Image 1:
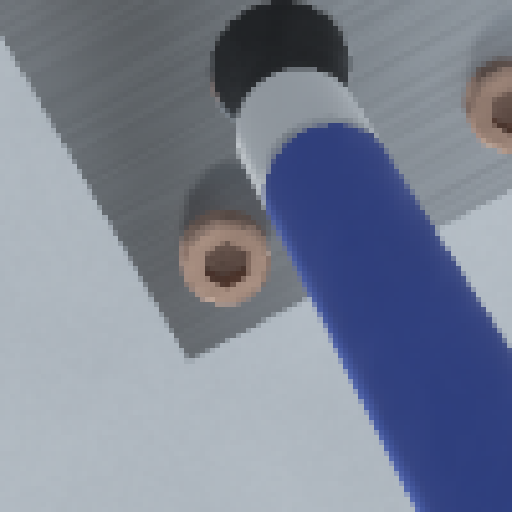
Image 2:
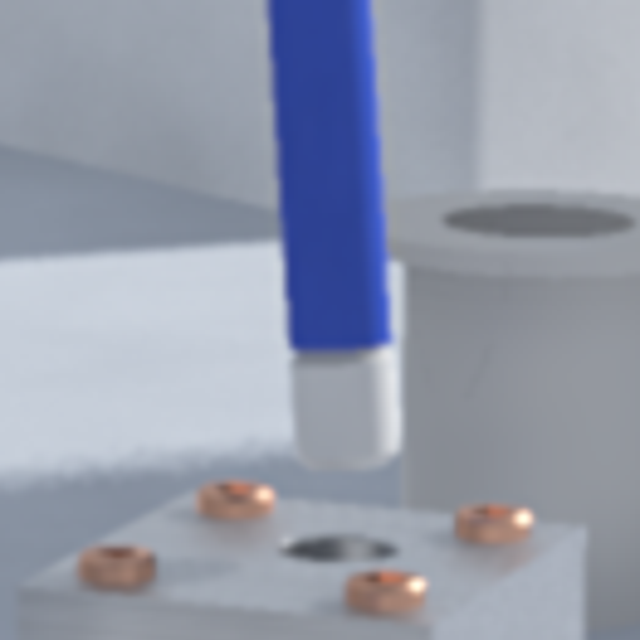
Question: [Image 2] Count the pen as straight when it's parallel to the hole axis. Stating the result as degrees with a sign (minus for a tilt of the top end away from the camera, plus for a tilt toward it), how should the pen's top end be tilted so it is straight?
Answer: +4.5°

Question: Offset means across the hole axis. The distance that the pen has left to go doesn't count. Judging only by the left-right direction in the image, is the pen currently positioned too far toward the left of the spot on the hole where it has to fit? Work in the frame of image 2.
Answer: No

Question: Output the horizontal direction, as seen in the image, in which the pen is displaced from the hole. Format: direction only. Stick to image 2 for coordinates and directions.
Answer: right

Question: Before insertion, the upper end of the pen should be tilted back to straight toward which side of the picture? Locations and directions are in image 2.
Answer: Right
